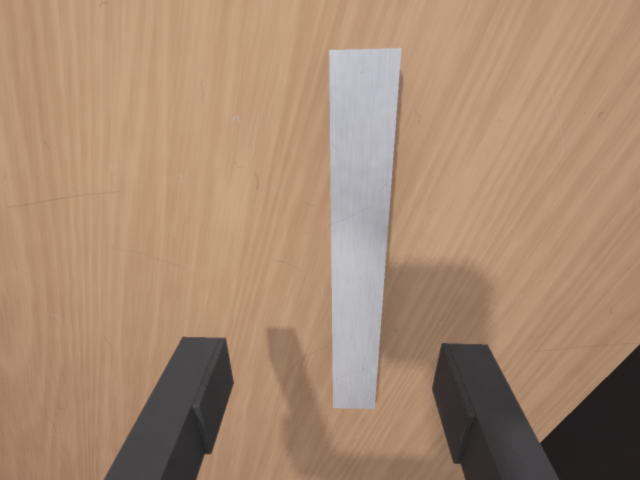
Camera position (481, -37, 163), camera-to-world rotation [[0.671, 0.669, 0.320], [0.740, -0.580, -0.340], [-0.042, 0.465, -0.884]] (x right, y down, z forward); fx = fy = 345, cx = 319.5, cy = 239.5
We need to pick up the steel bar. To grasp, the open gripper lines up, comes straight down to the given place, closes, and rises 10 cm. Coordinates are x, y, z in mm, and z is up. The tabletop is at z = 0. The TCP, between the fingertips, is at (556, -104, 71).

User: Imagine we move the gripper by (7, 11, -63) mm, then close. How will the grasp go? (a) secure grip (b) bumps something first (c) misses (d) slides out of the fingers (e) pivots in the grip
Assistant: a

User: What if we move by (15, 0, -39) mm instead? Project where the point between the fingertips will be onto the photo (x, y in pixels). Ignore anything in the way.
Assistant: (353, 318)

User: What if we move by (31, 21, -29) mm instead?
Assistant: (413, 330)

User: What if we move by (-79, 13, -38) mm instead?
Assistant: (223, 156)

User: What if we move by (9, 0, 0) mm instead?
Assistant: (348, 377)
